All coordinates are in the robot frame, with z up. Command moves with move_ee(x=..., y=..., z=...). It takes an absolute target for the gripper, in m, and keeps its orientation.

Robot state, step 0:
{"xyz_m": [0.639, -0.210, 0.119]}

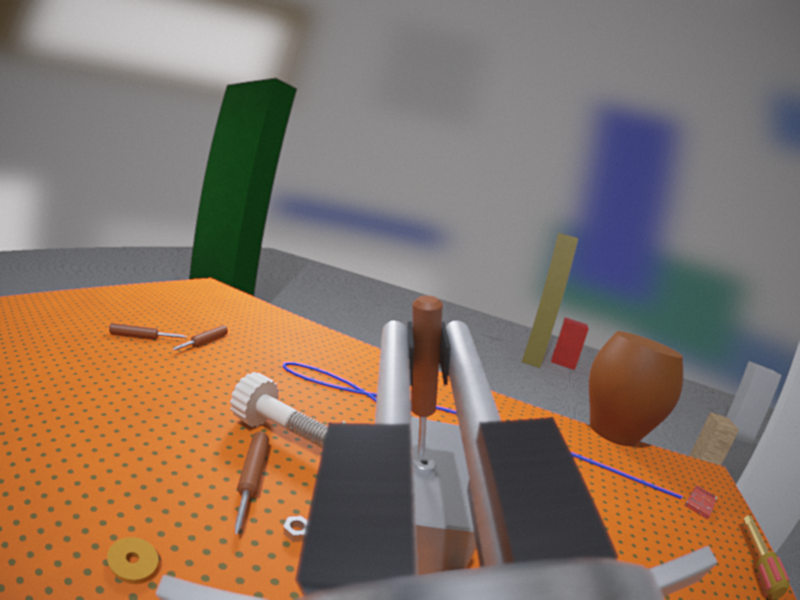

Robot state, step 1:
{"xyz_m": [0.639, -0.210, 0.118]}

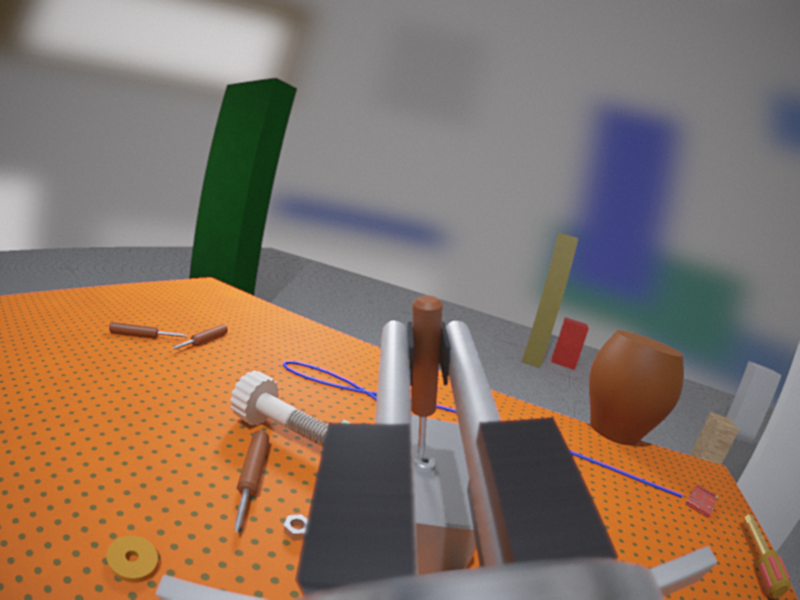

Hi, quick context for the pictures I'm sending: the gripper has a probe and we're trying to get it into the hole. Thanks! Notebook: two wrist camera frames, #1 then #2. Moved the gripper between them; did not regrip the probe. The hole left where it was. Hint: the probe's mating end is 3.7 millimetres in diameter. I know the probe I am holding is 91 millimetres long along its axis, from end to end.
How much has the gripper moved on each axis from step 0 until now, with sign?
[0.000, 0.000, -0.001]
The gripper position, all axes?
[0.639, -0.210, 0.118]
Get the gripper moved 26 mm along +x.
move_ee(x=0.665, y=-0.210, z=0.118)
